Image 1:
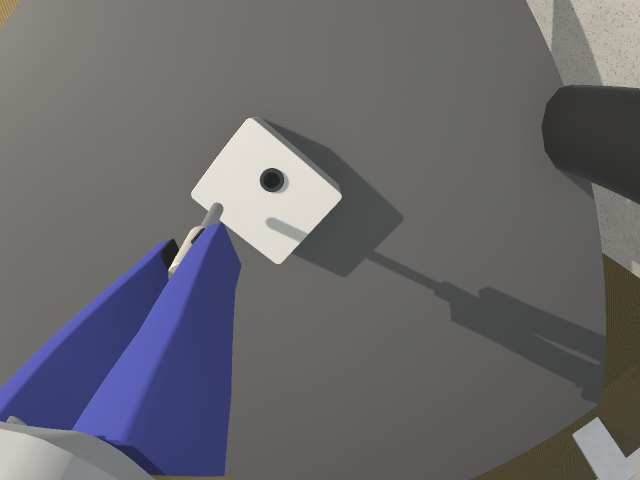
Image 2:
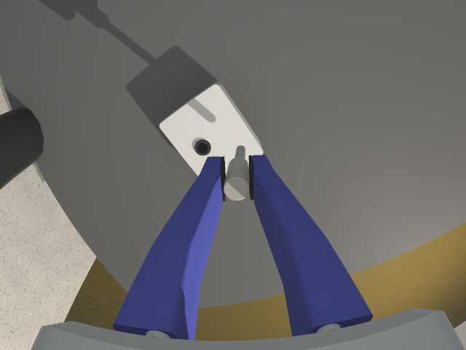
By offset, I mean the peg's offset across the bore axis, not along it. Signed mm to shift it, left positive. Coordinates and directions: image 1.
-32.4 mm
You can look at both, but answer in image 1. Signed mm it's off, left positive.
32.4 mm
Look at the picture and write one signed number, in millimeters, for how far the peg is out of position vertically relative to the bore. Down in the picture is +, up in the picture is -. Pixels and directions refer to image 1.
+12.6 mm
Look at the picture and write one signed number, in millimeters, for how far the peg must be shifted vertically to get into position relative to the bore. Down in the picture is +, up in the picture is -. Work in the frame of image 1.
-12.6 mm
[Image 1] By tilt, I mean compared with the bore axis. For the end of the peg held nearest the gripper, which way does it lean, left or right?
right
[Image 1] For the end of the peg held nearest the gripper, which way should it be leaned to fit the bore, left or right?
left
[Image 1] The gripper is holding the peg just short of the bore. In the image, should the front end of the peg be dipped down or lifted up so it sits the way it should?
down
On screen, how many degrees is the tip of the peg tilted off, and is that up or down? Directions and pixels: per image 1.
3.8°, up
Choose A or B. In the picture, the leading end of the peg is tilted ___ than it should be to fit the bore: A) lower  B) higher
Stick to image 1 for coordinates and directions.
B
